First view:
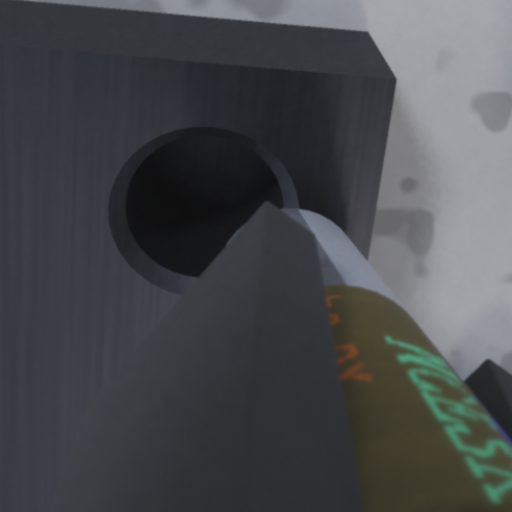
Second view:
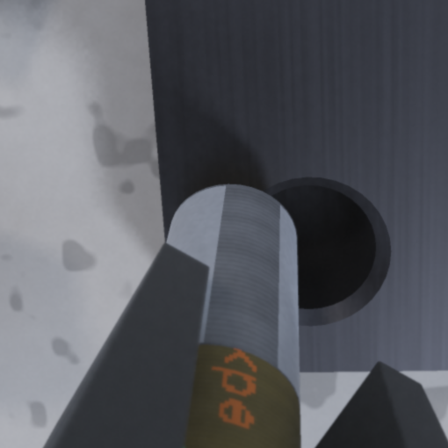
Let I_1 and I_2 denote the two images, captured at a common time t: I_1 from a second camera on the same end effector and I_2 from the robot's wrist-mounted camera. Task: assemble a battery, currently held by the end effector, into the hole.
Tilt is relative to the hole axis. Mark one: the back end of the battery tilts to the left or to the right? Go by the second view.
left

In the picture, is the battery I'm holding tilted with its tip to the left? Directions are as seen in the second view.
No

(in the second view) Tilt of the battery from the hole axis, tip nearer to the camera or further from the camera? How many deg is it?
nearer, 14 deg

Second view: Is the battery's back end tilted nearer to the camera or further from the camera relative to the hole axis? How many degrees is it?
further, 14 deg

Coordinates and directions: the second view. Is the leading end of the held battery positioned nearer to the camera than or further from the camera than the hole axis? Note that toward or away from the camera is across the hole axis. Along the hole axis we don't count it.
nearer

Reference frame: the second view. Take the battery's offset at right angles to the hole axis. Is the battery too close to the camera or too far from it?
Too close
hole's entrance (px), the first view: [204, 215]
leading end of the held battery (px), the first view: [288, 278]
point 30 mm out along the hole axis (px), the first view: [185, 423]
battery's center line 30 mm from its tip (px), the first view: [352, 427]
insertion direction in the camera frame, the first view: [-0.03, -0.34, 0.94]
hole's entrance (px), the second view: [309, 253]
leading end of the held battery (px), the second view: [233, 235]
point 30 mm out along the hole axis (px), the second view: [339, 412]
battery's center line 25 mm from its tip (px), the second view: [212, 418]
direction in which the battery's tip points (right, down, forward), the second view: [0.12, -0.47, 0.87]
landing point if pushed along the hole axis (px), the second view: [233, 223]
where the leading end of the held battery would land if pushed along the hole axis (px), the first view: [286, 258]

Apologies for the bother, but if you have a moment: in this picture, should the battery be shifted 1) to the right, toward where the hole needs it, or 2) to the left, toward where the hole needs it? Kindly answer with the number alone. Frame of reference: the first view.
2
